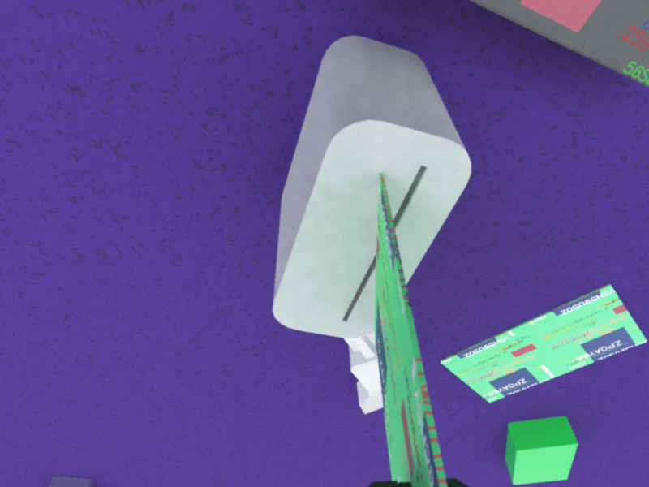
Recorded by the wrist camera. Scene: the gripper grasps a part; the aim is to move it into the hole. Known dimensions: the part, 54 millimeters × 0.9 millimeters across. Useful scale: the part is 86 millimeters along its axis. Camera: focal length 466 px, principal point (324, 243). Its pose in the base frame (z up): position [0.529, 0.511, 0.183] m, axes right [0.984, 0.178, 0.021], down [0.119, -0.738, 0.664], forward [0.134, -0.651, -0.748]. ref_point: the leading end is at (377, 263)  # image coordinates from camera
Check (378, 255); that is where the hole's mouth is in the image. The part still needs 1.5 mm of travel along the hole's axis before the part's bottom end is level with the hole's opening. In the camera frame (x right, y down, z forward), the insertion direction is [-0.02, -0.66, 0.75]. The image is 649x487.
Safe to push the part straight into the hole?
Not yet. Roll the part 20 degrees clockwise, as seen from its rear end. Shift the part 1 mm to the right and 1 mm toward the viewer. Then slide it straight in.

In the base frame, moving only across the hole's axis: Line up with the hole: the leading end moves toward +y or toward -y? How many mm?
+y, 1 mm

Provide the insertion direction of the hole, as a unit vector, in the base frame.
[0.00, 0.00, -1.00]

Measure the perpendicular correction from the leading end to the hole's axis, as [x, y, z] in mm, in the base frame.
[0.0, 1.3, 0.0]

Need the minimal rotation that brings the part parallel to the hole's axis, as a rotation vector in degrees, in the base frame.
[1, 0, 0]
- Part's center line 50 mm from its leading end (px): (407, 462)
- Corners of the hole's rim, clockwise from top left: (419, 169), (425, 171), (347, 319), (343, 318)
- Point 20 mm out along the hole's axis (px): (388, 317)
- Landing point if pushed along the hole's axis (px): (377, 259)
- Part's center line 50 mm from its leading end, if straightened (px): (408, 464)
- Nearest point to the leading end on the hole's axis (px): (379, 259)
